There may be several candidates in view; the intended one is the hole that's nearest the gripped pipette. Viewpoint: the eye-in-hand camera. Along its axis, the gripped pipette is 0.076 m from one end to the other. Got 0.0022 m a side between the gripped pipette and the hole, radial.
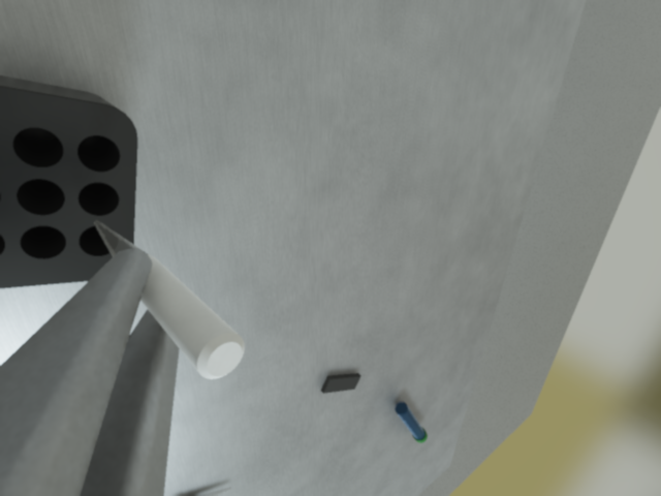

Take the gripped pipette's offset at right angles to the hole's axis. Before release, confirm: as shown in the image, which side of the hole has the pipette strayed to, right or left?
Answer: Left
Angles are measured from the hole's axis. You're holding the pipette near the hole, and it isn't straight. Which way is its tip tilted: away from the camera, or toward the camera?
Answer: away
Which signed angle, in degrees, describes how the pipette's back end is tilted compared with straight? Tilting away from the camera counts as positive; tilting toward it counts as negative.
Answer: -2°
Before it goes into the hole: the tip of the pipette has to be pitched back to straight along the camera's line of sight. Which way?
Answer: Toward the lens
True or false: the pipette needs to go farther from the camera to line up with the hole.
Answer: False
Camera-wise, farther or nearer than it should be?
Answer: Farther
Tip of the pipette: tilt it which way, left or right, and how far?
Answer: 7° to the right
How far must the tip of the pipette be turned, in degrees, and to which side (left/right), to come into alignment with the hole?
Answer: 7 degrees, right
